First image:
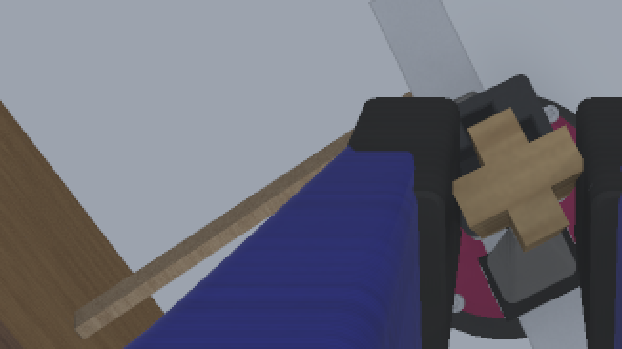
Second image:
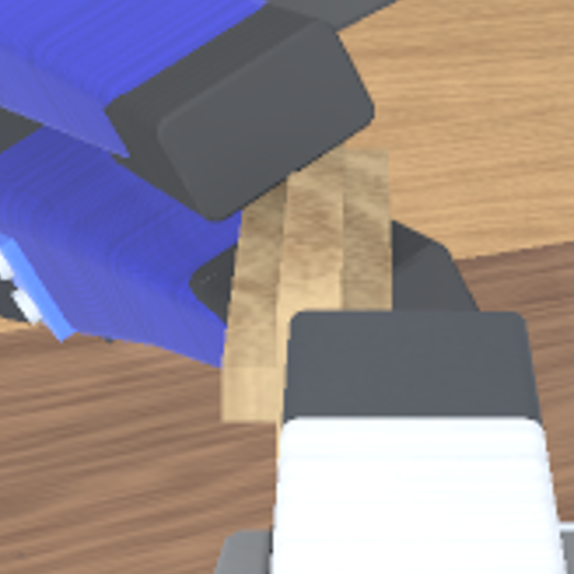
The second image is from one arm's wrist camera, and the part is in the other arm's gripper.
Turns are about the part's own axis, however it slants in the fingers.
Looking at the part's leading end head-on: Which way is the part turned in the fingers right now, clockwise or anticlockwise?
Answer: clockwise
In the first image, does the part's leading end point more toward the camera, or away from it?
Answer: away
